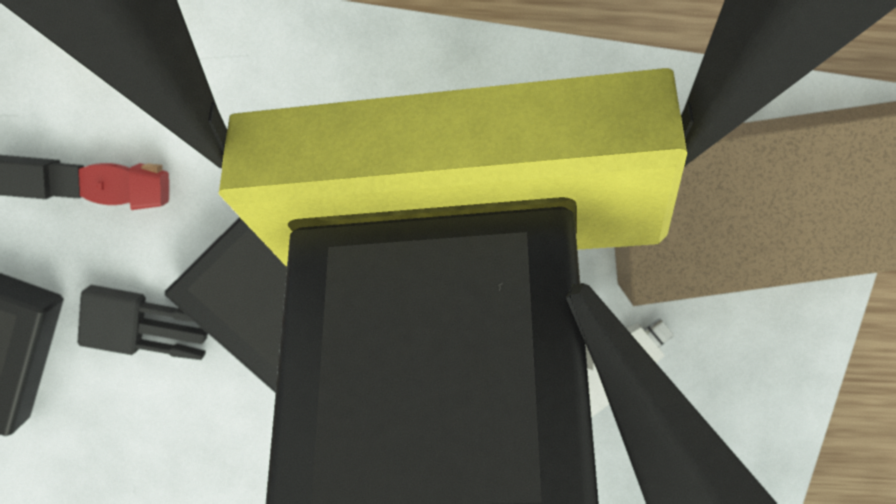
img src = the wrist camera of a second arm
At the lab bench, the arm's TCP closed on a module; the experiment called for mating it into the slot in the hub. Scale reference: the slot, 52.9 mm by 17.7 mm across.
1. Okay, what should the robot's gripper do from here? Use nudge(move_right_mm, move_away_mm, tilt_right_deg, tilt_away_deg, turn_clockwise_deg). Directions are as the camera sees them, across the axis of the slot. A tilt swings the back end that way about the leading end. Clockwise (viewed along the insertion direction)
nudge(0.0, -0.2, 0, 0, 0)
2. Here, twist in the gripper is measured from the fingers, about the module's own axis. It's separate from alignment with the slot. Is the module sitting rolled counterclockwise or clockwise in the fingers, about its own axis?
Clockwise
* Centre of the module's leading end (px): (434, 234)
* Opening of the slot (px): (434, 229)
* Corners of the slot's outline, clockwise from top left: (282, 219), (576, 195), (577, 238), (314, 258)
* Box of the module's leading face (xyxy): [294, 205, 568, 258]
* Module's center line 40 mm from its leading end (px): (433, 452)
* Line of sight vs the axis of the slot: 64 deg
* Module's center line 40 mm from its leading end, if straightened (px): (433, 452)
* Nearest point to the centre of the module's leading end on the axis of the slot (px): (434, 233)
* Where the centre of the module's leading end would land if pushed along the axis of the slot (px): (434, 229)
